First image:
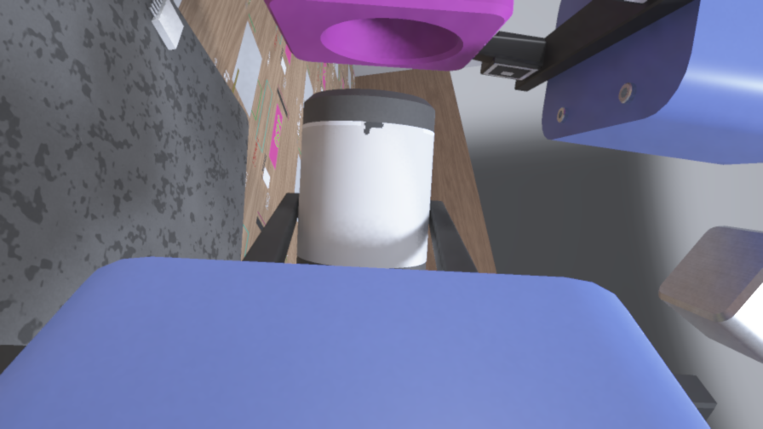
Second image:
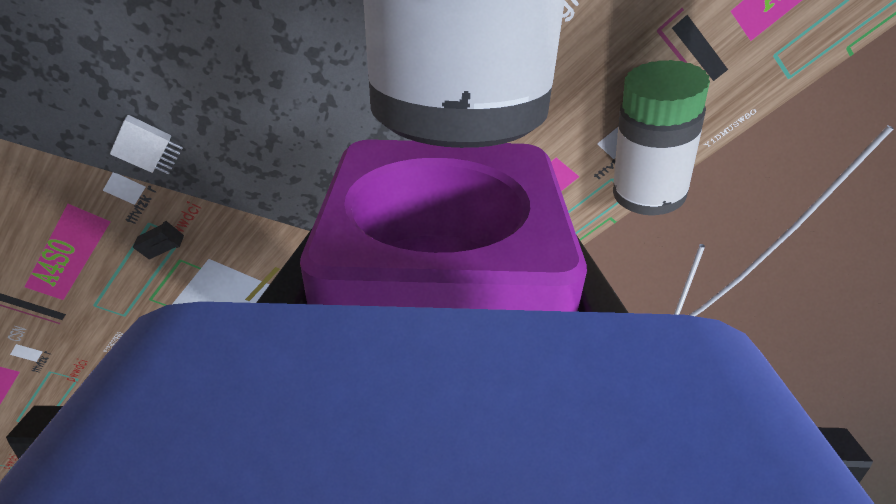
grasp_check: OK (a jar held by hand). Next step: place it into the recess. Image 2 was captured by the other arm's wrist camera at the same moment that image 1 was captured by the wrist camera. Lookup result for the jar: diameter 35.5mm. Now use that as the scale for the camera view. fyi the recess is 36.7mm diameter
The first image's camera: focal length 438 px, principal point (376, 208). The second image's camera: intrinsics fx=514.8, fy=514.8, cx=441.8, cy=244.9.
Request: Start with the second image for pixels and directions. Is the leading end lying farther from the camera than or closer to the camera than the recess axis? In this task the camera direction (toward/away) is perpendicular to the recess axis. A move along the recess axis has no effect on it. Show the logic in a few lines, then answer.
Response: The second image: leading end at (458, 114), recess at (437, 198)
The first image: leading end at (370, 101), recess at (391, 45)
Let g be the gap along the axis, d the offset away from the second image's camera, and s the offset to the right in the second image
s ≈ 3.9 mm
In the second image it looks 17.0 mm out along the axis: 0.86 g + 0.5 d - 0.01 s = 17.0
In the first image it looks -5.0 mm across the axis (right is positive): -1.0 d + 0.06 s = -5.0
Solving: g = 16.8 mm, d = 5.2 mm
Final answer: Farther
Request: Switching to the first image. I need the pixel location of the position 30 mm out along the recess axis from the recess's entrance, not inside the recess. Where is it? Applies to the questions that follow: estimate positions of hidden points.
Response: (385, 152)
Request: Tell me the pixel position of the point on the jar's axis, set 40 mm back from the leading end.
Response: (362, 247)
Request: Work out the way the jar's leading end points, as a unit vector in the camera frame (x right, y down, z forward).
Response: [0.06, -1.00, -0.06]
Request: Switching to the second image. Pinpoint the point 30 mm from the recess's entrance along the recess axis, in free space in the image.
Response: (440, 54)
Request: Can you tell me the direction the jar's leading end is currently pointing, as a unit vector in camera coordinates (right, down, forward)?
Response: [-0.02, 0.81, 0.58]
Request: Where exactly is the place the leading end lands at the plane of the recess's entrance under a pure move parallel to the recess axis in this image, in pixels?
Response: (455, 187)
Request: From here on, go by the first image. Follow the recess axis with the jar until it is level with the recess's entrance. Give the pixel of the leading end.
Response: (373, 39)
